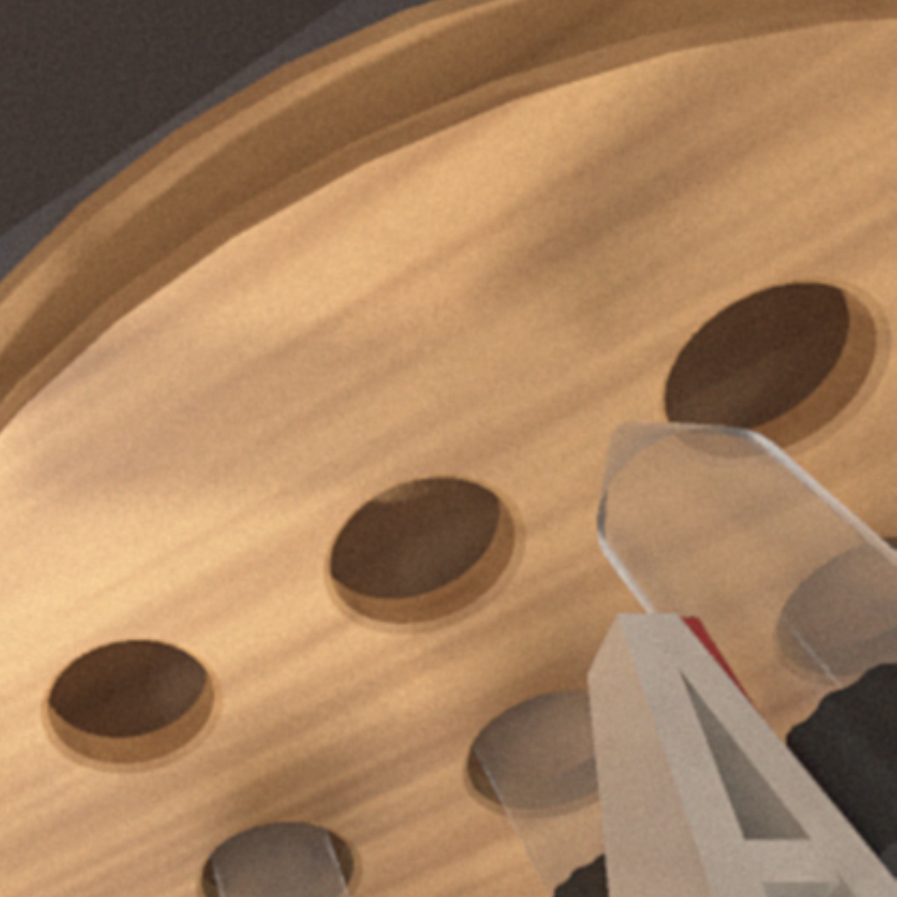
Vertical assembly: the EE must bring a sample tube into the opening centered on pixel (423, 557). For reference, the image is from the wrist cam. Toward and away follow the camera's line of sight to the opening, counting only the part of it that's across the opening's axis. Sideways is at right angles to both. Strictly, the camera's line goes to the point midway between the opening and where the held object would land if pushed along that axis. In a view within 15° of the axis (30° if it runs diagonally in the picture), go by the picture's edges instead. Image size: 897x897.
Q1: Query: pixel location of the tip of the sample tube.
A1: [629, 439]

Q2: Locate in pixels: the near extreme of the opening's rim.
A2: [379, 499]

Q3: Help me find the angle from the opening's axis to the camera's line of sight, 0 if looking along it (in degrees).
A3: 41°

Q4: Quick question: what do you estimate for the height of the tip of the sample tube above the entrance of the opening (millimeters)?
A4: 8.4 mm

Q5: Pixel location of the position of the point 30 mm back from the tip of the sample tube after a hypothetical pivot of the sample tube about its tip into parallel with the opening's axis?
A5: [871, 716]

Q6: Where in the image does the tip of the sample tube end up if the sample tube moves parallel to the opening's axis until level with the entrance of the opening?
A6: [582, 384]

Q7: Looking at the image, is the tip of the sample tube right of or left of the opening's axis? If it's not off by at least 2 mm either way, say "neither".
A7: Right

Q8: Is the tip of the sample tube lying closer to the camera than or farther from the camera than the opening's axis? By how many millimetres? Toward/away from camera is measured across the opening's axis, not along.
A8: Closer, 7.4 mm

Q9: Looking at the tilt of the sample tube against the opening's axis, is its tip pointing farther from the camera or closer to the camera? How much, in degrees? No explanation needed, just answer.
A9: Farther, 7°

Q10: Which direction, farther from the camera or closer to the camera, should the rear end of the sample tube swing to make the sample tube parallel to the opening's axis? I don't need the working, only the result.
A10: Farther
